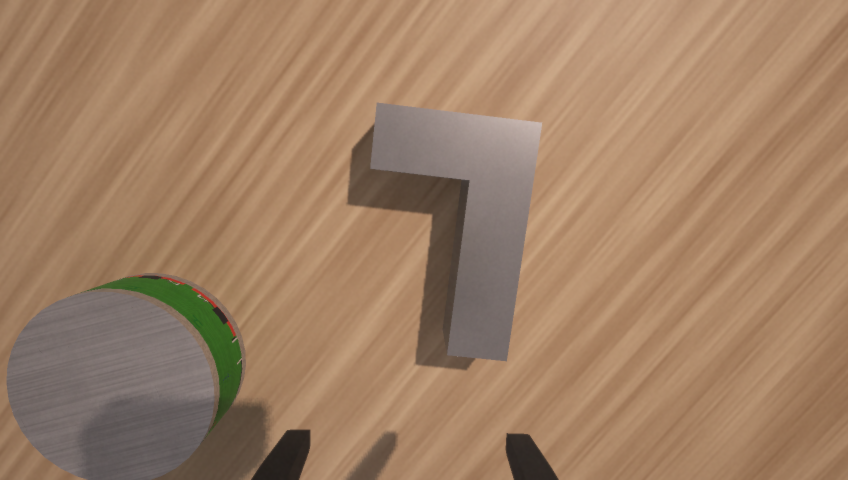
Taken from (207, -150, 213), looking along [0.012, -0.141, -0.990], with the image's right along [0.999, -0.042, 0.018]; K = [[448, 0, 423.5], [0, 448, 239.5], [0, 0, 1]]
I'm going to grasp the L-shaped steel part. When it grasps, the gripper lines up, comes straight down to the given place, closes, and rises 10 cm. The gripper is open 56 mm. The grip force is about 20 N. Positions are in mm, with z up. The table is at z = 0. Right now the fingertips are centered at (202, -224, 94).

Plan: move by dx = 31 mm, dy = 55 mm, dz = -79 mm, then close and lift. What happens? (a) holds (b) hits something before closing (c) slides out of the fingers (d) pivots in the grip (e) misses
a

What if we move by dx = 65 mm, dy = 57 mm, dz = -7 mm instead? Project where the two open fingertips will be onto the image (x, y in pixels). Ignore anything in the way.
(529, 227) and (723, 232)

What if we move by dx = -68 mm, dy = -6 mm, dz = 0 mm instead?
(71, 469) and (269, 472)
